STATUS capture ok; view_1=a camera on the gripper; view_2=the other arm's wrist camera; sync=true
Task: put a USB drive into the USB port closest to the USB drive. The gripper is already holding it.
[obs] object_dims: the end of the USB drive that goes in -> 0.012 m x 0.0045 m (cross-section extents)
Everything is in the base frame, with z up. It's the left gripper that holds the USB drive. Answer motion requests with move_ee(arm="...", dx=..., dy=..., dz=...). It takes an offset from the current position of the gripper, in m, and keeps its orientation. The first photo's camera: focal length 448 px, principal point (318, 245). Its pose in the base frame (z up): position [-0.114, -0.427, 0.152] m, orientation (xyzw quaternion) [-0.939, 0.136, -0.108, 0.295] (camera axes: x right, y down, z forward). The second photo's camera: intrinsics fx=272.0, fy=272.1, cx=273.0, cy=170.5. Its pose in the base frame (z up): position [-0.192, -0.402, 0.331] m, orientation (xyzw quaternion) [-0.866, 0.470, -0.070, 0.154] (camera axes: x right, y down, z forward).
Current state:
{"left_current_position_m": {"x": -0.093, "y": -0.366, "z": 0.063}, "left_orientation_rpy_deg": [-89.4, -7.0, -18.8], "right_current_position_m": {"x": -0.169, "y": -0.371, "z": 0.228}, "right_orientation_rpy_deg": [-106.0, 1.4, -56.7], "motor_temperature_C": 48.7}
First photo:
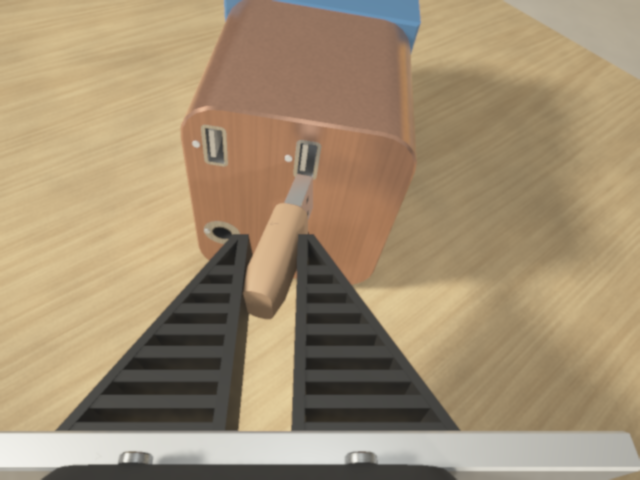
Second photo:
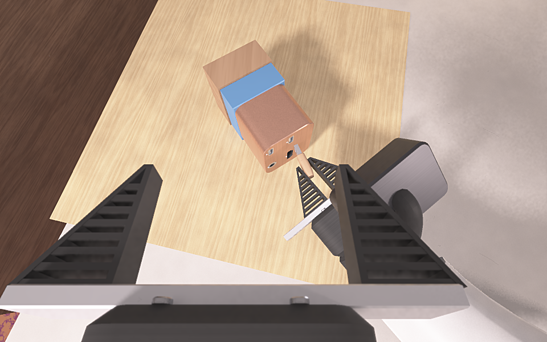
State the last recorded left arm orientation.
[-89.4, -7.0, -18.8]

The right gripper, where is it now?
{"x": -0.169, "y": -0.371, "z": 0.228}

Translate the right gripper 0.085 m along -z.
move_ee(arm="right", dx=0.000, dy=0.000, dz=-0.085)
